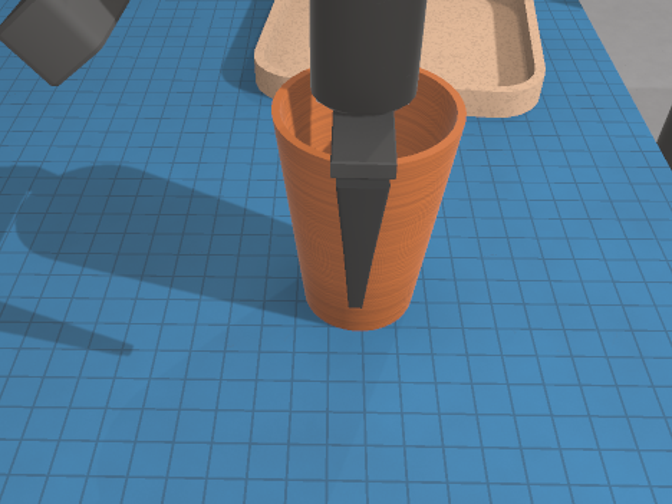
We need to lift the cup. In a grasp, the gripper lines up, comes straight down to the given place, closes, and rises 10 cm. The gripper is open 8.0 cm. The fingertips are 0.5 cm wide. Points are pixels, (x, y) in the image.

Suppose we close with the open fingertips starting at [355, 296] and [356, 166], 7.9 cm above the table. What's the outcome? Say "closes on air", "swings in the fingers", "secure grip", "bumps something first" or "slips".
secure grip
